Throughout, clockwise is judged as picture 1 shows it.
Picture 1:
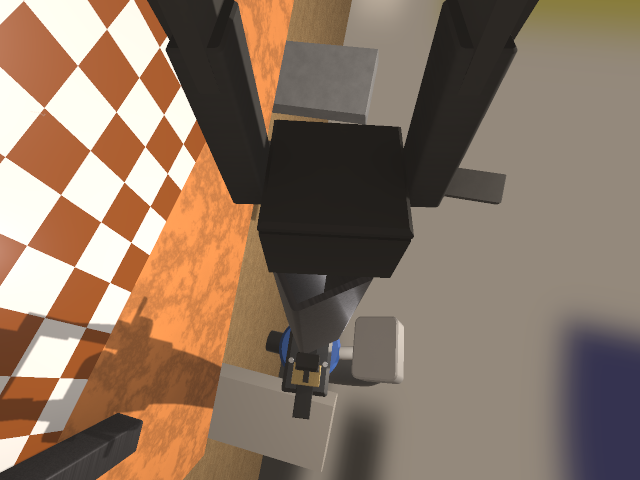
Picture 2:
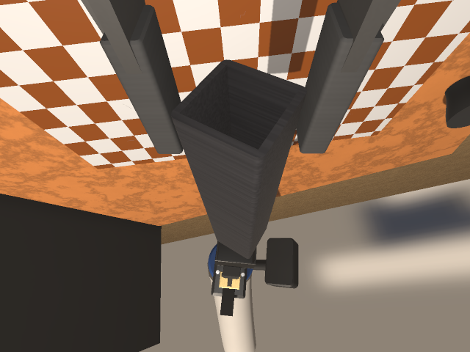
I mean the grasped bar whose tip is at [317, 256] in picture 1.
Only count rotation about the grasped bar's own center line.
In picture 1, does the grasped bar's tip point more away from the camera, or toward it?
Toward

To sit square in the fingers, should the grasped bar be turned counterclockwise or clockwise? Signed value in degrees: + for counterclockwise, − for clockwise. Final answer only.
-31

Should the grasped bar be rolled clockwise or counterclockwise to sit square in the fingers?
Clockwise
